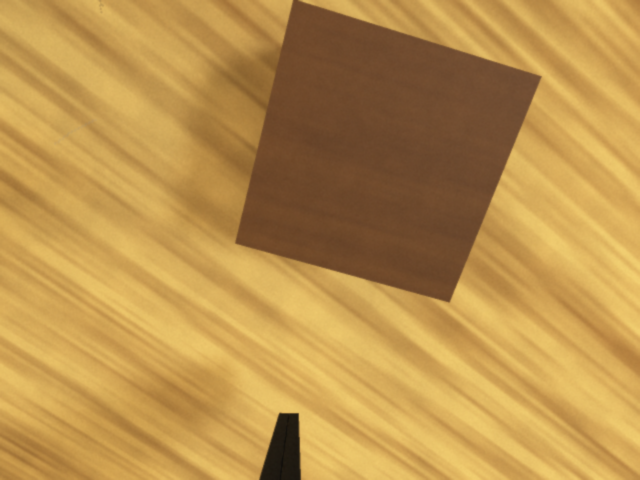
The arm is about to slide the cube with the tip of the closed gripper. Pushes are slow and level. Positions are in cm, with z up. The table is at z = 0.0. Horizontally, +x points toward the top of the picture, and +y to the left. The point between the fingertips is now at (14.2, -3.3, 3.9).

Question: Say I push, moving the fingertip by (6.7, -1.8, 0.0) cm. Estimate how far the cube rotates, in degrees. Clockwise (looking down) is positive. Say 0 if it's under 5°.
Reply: 0
